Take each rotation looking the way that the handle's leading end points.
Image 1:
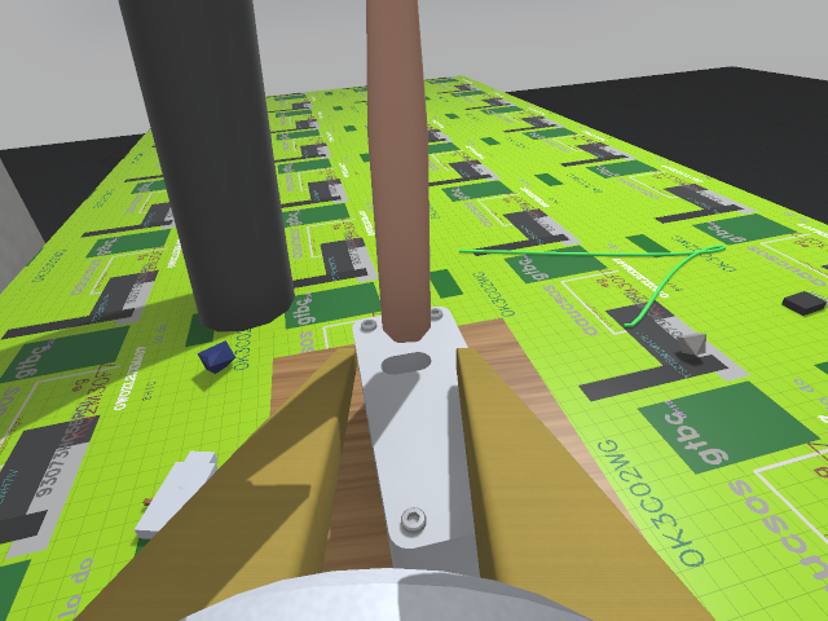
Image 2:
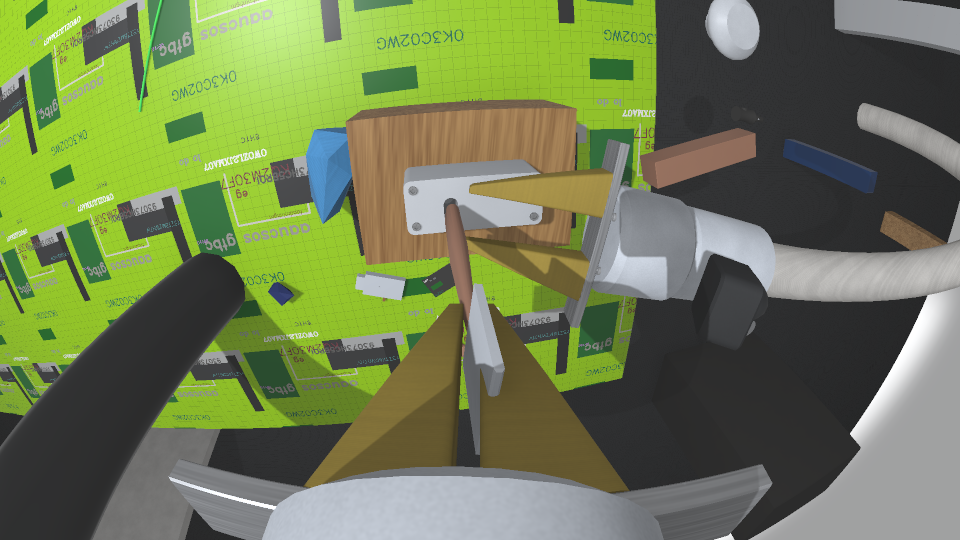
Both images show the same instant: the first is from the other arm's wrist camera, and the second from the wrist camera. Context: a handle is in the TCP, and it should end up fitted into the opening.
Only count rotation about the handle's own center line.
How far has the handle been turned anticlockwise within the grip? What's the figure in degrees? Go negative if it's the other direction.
-8
